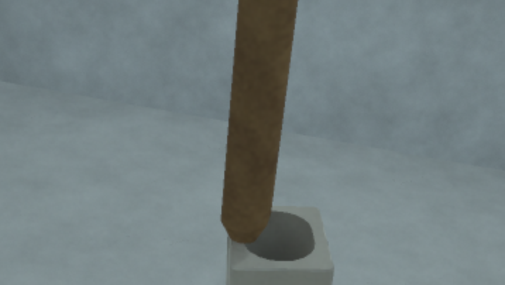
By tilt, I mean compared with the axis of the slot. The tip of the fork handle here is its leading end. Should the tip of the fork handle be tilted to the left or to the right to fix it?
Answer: The tip should be tilted to the right.

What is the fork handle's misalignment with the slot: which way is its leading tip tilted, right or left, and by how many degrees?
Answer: Left, 2.3 degrees

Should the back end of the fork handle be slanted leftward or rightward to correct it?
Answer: It should be slanted leftward.

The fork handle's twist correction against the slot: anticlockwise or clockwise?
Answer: The twist correction is anticlockwise.

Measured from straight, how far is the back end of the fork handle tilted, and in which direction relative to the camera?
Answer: 2.4°, away from the camera

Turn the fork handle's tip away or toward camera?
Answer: away

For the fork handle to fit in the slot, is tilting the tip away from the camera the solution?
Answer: Yes

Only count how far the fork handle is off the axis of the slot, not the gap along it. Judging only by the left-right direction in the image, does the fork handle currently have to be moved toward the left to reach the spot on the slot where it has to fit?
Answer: No

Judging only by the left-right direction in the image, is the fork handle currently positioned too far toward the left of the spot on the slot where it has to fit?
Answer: Yes

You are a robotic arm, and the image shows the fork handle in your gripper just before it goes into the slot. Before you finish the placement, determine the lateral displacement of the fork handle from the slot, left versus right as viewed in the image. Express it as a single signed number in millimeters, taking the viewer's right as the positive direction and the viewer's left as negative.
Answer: -6.7 mm

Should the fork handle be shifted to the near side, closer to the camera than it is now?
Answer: No

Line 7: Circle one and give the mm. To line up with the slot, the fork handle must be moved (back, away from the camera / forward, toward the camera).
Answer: Back, away from the camera, 0.9 mm
